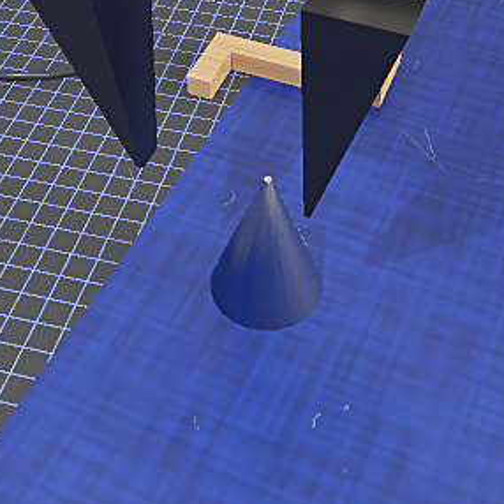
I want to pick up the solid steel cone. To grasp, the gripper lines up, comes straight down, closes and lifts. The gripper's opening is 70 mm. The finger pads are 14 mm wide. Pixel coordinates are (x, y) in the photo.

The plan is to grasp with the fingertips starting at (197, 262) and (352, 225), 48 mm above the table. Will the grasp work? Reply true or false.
false
